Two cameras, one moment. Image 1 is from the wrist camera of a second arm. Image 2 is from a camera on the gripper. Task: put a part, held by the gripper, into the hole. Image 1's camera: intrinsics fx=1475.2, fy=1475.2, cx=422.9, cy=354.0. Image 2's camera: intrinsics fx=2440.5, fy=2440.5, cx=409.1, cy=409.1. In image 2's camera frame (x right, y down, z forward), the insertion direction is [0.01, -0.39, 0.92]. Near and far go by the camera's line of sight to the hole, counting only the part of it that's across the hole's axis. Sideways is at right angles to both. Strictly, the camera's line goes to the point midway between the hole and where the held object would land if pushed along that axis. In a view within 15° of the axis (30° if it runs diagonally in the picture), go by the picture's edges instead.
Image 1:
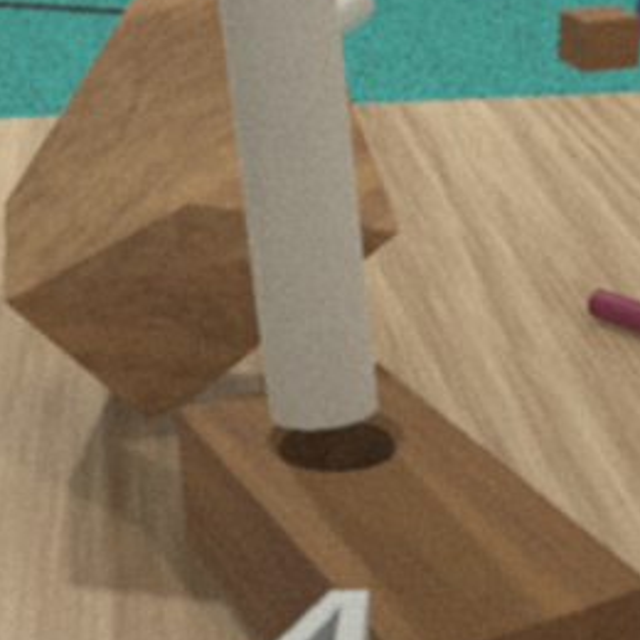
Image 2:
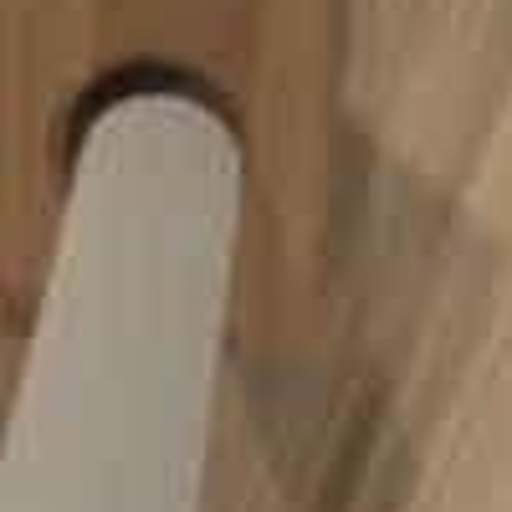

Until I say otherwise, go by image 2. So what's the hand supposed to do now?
Swing the part's back end 4° left and 9° to the near side, pivoting on its tip. Shift the part 1.5 mm left. Then push it straight in.
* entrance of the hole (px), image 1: (336, 438)
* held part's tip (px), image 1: (324, 410)
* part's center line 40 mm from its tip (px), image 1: (287, 79)
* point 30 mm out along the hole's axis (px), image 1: (331, 208)
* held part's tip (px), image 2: (161, 168)
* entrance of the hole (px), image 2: (148, 151)
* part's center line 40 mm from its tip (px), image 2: (108, 439)
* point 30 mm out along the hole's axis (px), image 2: (103, 275)
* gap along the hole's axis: 4.2 mm
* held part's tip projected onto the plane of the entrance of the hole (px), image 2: (167, 153)
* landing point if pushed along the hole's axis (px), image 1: (325, 441)
